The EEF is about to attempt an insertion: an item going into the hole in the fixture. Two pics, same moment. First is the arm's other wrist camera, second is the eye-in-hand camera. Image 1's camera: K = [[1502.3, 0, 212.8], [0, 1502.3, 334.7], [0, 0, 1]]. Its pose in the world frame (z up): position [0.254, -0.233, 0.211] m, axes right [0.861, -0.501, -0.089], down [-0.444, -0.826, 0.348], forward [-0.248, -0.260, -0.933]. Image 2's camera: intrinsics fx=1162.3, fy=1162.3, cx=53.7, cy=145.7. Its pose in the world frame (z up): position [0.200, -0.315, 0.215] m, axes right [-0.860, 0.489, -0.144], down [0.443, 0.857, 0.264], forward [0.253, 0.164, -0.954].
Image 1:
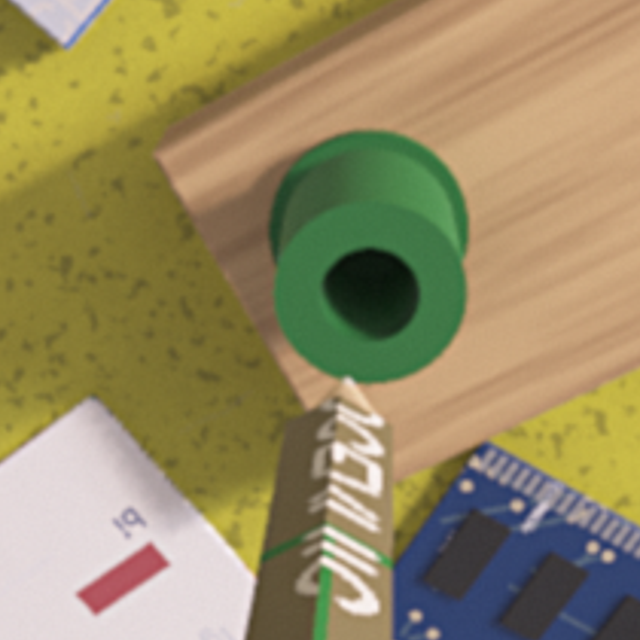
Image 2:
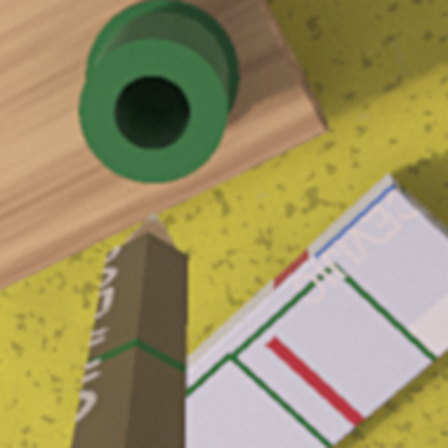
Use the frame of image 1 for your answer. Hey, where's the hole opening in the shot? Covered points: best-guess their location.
(370, 295)
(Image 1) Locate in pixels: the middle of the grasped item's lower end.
(346, 383)
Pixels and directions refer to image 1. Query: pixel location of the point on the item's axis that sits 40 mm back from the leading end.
(325, 585)
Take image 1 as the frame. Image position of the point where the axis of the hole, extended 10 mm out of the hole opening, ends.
(370, 324)
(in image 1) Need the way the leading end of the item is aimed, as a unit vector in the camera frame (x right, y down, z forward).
[0.12, -0.31, 0.94]
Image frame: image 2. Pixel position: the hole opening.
(152, 112)
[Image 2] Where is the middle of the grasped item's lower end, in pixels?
(153, 218)
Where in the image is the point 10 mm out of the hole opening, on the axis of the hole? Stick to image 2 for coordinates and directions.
(147, 129)
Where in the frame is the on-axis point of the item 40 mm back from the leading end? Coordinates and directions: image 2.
(136, 385)
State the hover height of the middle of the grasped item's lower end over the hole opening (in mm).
36.7 mm
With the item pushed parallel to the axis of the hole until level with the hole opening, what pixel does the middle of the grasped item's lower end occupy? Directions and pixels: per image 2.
(168, 139)
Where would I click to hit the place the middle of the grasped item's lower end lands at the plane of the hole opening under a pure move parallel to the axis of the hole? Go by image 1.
(348, 262)
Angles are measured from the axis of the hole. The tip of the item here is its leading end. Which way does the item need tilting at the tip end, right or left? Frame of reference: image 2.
Right
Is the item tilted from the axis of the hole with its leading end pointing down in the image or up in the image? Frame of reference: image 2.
Up
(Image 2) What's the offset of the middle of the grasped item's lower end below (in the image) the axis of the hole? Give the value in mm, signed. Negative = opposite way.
3.9
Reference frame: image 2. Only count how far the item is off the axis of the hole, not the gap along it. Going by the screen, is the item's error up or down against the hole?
The error is down on the screen.
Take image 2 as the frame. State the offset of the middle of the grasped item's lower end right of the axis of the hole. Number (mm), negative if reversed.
2.6
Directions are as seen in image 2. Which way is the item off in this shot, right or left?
It's off to the right.
